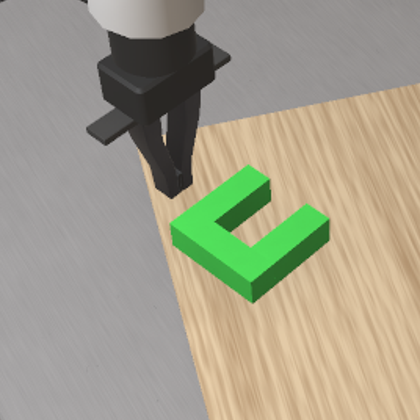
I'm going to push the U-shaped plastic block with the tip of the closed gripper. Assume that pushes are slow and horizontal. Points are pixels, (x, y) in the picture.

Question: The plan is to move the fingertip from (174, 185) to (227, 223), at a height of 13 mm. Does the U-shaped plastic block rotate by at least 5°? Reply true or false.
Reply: false
